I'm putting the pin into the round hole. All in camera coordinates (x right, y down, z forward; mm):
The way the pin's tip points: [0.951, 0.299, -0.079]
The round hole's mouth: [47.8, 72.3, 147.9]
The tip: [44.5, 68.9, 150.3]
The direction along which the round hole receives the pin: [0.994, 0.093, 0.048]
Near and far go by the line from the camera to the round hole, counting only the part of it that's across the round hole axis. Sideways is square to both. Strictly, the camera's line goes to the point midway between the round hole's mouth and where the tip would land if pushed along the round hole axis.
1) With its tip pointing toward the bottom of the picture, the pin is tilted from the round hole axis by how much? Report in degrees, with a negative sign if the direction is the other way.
14

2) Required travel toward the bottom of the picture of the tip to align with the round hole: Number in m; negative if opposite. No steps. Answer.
0.0039

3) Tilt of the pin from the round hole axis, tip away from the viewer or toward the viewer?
Toward

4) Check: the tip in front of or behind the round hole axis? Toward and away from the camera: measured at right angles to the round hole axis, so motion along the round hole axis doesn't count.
Behind
